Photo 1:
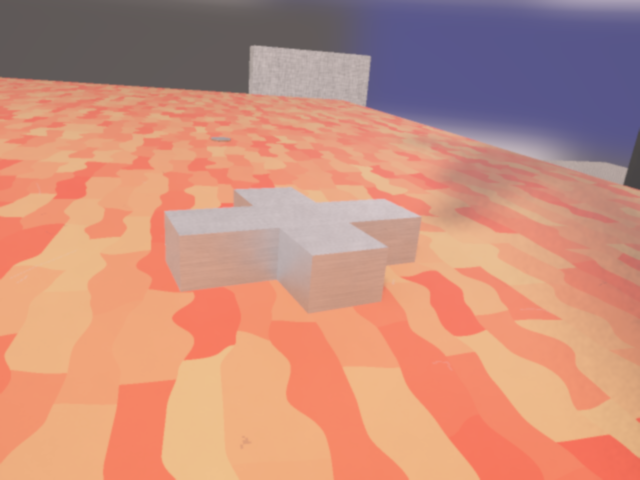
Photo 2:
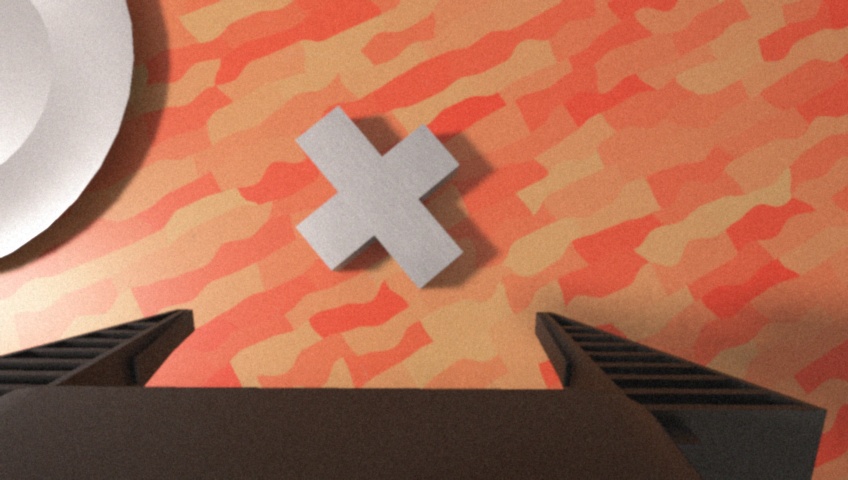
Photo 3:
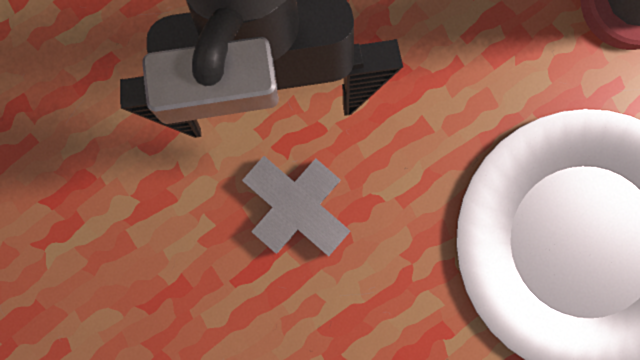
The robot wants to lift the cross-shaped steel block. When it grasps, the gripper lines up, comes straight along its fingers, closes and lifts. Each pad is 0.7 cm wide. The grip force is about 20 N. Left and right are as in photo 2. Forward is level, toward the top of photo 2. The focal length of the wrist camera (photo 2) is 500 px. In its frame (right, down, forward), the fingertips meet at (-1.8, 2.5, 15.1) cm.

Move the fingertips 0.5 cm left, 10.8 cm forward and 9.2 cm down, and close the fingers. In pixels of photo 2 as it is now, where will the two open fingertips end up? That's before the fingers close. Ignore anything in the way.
(275, 95) and (478, 98)

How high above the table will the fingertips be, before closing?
2.8 cm

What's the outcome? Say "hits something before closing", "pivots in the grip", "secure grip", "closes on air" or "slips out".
closes on air

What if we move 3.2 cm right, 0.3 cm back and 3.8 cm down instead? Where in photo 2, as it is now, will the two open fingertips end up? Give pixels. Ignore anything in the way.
(324, 323) and (596, 325)

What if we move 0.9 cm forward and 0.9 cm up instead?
(181, 290) and (542, 293)

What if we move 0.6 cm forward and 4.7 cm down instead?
(247, 299) and (507, 301)

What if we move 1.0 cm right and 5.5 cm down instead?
(277, 312) and (527, 314)

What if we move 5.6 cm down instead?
(254, 312) and (503, 314)

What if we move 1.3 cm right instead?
(237, 319) and (577, 322)

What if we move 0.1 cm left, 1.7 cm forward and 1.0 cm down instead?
(209, 266) and (524, 269)
